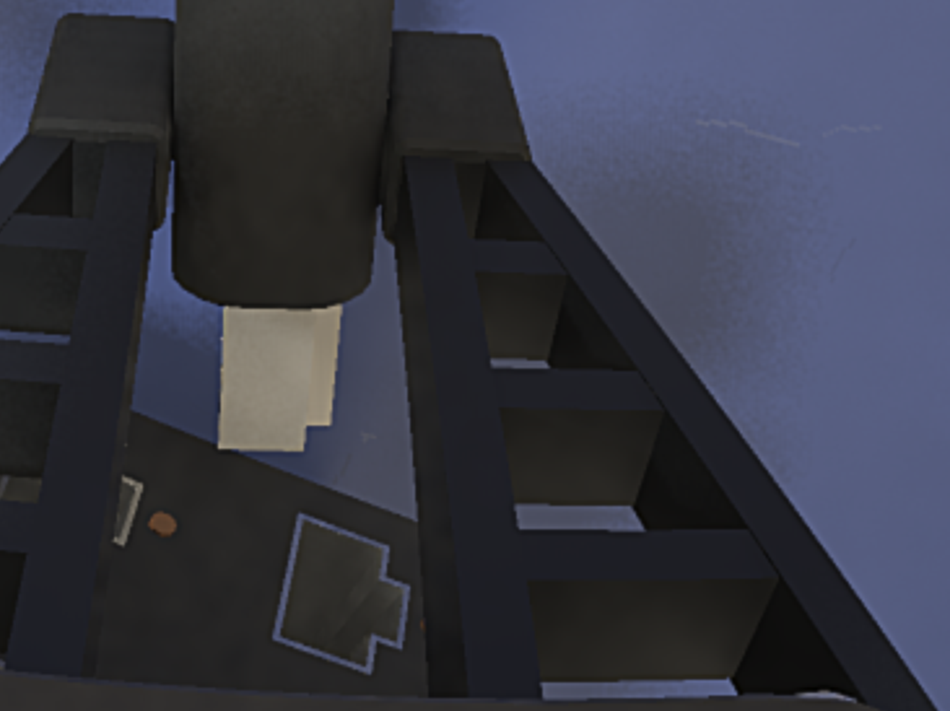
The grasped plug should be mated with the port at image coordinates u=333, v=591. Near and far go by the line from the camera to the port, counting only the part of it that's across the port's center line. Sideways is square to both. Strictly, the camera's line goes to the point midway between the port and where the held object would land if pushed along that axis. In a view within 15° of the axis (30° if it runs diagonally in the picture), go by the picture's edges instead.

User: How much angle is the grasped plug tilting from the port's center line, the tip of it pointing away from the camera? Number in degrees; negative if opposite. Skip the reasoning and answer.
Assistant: -1

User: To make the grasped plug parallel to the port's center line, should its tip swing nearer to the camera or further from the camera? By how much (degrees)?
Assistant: 1 degree further

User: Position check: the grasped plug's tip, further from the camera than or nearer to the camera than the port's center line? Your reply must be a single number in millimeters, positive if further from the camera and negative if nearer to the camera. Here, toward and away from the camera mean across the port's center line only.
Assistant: 9.0

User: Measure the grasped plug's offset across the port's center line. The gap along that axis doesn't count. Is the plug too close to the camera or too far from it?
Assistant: Too far

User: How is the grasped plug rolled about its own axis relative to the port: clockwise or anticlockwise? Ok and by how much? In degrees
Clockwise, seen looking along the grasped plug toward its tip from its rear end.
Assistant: 8 degrees anticlockwise

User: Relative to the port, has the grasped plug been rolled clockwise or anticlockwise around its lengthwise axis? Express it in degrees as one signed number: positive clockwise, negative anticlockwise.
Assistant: -8

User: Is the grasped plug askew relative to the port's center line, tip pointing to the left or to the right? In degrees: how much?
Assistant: 21 degrees right

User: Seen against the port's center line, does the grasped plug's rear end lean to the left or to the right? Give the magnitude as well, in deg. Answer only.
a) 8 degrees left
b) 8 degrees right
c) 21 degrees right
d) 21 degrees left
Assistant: d

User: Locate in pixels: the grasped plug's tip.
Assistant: (260, 407)

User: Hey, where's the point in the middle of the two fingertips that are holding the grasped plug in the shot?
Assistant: (277, 72)

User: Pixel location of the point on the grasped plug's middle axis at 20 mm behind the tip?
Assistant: (273, 191)

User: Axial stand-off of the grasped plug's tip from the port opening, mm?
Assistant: 3.9 mm

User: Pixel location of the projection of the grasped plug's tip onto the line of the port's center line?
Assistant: (355, 563)

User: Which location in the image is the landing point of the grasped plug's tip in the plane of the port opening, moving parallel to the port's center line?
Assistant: (242, 437)
